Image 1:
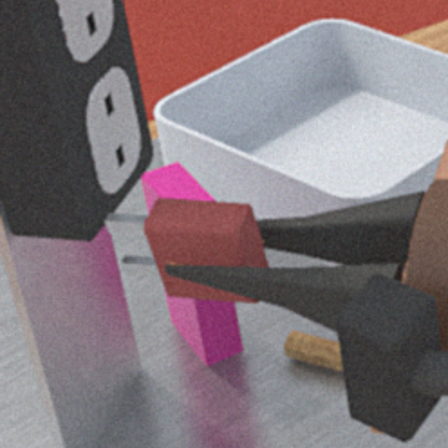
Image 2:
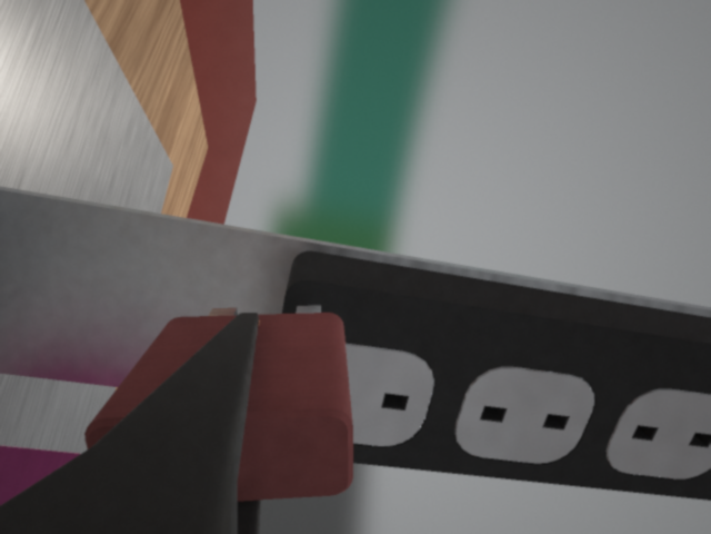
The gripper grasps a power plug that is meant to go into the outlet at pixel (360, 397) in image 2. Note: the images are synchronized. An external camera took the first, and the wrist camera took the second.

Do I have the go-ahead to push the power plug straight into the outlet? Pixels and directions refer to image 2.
Not yet. Roll the power plug 11° clockwise, as seen from its tail end. Move the power plug 27.2 mm to the right and 31.3 mm further from the camera. Then slide it straight in.
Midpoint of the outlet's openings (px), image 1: [114, 130]
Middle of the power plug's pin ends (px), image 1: [116, 244]
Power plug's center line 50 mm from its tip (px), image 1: [247, 253]
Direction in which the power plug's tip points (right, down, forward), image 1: [-0.99, -0.06, 0.14]
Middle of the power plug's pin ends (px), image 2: [267, 312]
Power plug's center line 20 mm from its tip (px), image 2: [256, 351]
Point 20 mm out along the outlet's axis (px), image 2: [366, 443]
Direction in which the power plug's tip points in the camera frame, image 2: [-0.07, -0.32, 0.94]
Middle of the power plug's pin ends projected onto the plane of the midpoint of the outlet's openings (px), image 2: [270, 302]
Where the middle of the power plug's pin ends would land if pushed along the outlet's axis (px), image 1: [99, 242]
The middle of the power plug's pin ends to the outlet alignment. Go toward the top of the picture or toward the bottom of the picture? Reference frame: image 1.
Up
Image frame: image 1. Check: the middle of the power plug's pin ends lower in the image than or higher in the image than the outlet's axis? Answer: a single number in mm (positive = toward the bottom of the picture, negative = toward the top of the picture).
41.2
